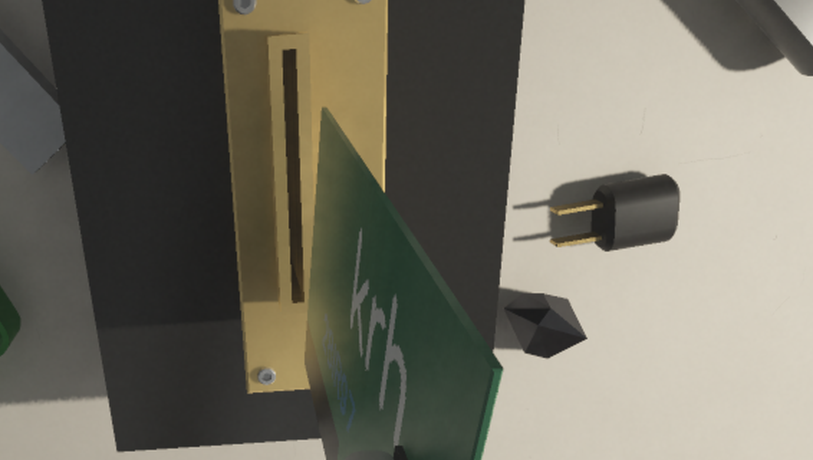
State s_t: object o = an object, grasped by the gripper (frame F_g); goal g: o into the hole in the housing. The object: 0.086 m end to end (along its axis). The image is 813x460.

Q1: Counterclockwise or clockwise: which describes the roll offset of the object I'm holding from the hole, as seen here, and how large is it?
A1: Clockwise, 4°.

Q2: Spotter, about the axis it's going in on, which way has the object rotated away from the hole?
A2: Clockwise

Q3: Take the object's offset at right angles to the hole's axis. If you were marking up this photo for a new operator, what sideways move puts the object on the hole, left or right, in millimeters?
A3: Left, 2.3 mm

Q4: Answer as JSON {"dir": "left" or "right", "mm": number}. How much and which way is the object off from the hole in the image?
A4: {"dir": "right", "mm": 2.3}

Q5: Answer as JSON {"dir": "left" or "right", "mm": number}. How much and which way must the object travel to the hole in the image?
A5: {"dir": "left", "mm": 2.3}

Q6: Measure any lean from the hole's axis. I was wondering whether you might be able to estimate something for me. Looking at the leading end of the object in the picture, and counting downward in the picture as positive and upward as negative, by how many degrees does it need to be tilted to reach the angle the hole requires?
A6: +6°

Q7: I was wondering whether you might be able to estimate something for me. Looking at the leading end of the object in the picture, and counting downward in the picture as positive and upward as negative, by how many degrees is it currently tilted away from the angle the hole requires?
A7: -6°

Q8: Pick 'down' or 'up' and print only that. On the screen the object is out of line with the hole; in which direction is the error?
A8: down
